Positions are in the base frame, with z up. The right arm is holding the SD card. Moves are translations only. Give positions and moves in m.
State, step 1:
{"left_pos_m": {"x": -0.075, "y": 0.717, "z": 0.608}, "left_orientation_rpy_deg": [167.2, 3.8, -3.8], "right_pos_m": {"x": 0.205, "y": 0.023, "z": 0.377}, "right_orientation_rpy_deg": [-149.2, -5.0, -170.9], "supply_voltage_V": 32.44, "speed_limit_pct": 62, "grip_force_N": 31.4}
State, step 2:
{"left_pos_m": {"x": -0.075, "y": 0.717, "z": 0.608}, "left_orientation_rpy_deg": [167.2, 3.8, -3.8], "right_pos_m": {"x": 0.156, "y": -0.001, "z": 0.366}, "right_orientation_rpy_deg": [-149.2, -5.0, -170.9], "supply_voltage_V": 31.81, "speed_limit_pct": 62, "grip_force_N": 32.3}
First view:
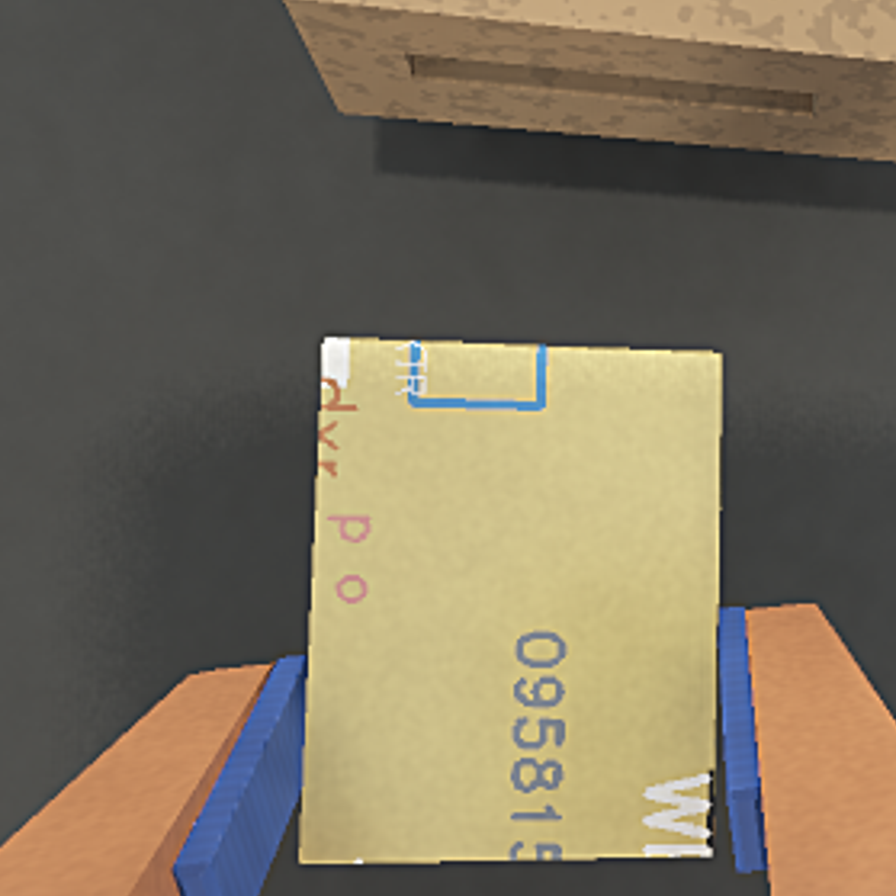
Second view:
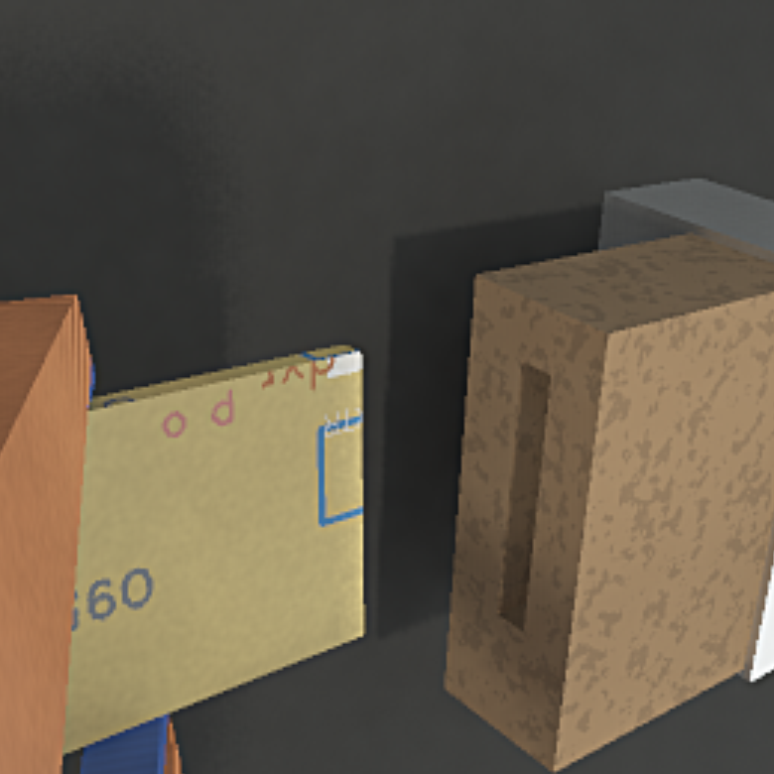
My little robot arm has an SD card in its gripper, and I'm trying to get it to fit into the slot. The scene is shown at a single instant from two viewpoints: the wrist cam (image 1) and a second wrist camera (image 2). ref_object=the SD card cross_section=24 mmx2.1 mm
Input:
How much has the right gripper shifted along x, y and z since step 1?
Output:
{"x": -0.049, "y": -0.024, "z": -0.011}
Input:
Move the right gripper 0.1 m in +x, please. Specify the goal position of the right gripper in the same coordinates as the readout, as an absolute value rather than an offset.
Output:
{"x": 0.256, "y": -0.001, "z": 0.366}
